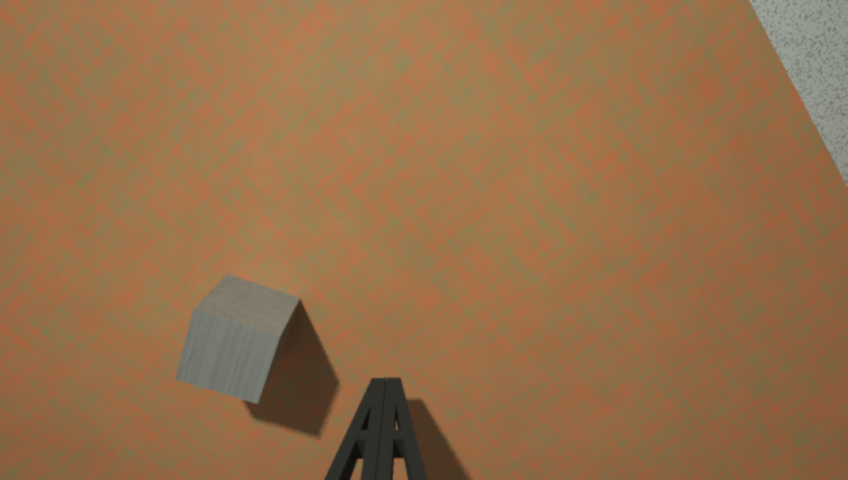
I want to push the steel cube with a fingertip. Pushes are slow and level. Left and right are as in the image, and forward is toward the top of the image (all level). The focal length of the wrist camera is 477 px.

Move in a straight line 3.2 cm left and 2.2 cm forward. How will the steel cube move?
It slides, and turns counterclockwise by about 30° (seen from above).

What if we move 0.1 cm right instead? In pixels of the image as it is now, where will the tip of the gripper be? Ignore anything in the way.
[389, 383]

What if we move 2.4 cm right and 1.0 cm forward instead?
[465, 356]

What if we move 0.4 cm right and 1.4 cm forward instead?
[399, 345]

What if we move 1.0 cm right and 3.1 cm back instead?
[418, 462]
